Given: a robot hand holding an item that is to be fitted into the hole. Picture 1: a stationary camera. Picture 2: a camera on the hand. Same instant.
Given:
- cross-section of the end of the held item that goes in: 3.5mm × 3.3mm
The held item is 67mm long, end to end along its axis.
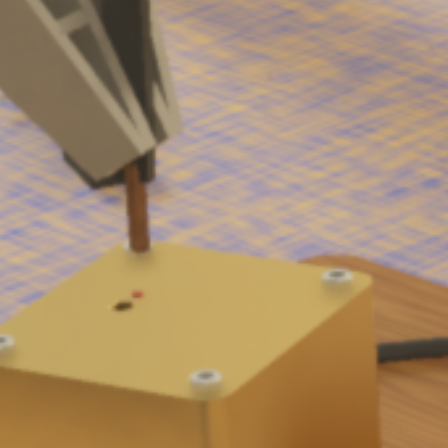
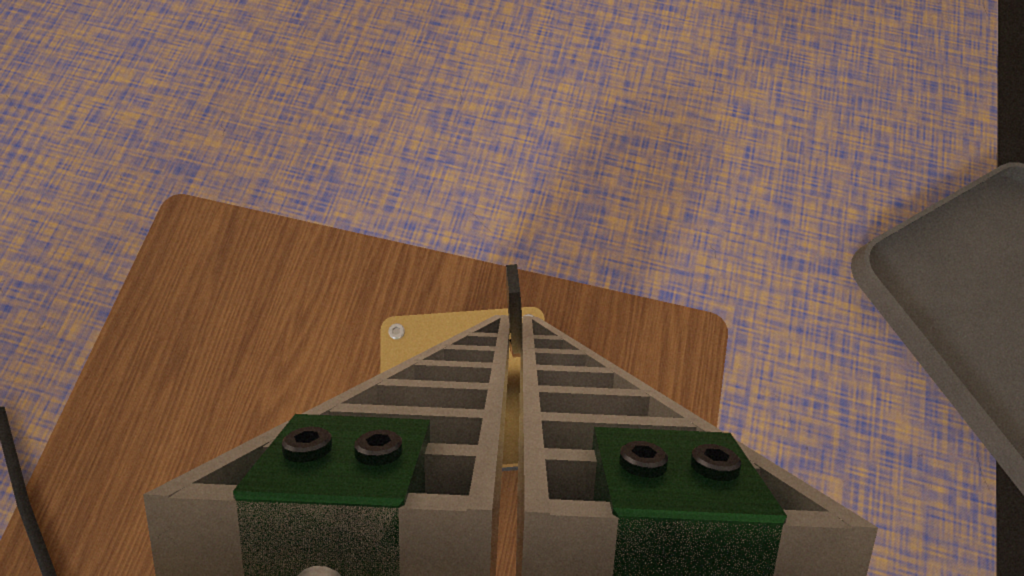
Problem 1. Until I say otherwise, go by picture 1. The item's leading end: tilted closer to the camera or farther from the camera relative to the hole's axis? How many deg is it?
1° closer
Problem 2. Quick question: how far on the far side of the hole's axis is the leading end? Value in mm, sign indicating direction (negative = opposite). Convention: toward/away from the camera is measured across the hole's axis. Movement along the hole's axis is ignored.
-23.0
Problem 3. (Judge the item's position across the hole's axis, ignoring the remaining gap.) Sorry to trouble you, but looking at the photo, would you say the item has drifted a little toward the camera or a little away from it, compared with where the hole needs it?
toward
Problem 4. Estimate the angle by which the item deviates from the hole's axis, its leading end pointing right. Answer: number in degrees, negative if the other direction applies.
-1
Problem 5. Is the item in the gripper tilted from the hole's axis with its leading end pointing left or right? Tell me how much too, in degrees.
1° left
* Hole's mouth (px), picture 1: [122, 306]
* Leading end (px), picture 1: [140, 250]
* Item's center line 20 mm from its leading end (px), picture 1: [133, 133]
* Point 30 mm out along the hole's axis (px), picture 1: [109, 139]
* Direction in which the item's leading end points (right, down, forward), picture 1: [0.04, 0.97, 0.23]
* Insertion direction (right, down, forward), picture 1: [0.05, 0.97, 0.25]
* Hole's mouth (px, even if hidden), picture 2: [465, 417]
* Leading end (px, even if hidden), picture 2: [516, 352]
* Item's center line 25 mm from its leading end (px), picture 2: [515, 332]
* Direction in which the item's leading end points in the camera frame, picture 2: [0.02, 0.32, 0.95]
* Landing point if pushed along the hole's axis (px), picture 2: [515, 365]
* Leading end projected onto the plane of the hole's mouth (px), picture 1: [148, 359]
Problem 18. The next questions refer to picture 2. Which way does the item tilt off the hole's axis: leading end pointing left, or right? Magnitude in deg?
1° right
